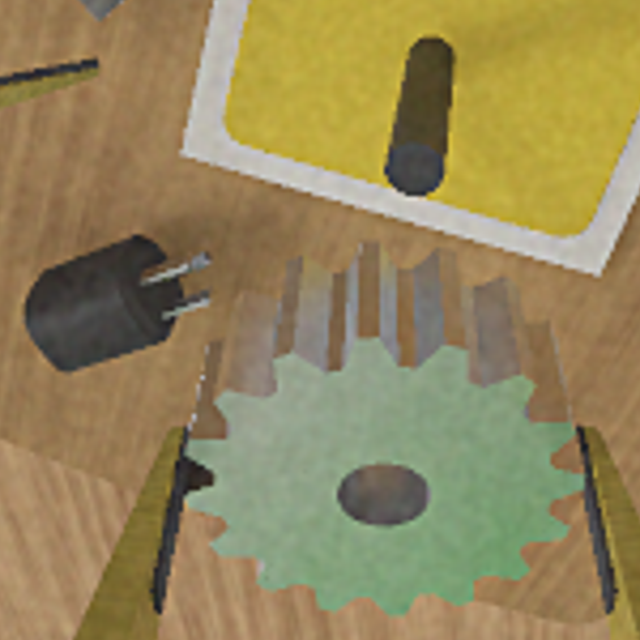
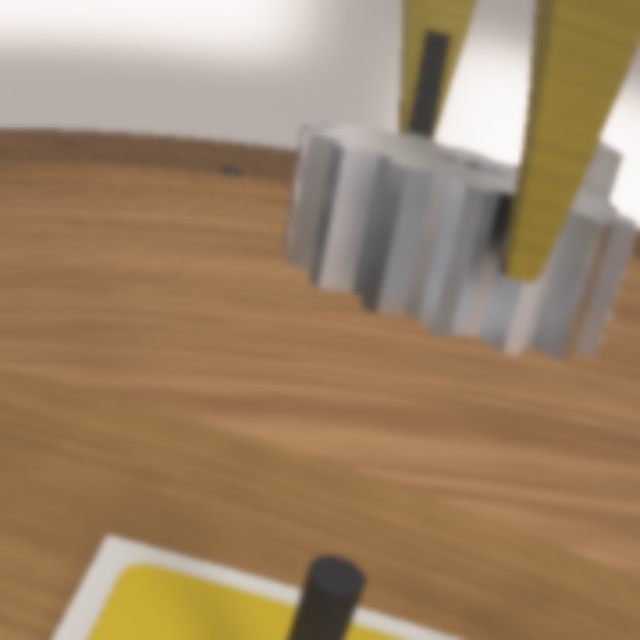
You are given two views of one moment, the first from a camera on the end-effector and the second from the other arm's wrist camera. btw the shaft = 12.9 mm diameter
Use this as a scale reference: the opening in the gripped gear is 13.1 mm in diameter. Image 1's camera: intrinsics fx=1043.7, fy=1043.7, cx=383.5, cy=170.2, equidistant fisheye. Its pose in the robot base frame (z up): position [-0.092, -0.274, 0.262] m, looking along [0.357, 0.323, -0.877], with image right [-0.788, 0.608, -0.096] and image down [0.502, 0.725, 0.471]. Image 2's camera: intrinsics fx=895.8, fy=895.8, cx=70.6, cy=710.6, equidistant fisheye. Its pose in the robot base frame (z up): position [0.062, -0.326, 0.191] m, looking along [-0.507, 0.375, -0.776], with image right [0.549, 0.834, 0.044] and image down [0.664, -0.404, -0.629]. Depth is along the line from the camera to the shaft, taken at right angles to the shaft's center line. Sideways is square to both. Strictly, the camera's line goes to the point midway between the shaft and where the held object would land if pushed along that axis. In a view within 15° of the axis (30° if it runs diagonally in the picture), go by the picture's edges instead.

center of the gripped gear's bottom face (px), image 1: (384, 392)
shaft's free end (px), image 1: (414, 170)
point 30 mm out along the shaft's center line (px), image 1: (403, 246)
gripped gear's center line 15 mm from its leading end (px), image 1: (384, 458)
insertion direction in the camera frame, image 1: [0.10, -0.47, 0.88]
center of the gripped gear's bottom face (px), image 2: (444, 288)
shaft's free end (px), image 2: (337, 574)
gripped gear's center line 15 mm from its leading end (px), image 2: (464, 206)
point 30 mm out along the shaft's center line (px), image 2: (374, 460)
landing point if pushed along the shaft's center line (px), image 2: (352, 576)
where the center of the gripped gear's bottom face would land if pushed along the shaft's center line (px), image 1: (414, 184)
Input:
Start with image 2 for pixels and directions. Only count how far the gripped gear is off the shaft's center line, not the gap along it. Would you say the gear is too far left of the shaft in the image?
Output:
No
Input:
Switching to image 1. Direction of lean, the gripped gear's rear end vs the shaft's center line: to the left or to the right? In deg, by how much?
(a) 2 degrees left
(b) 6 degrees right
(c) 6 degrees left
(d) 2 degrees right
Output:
b
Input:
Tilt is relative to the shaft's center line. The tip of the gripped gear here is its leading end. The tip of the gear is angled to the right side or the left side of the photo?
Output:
It is angled to the left side.
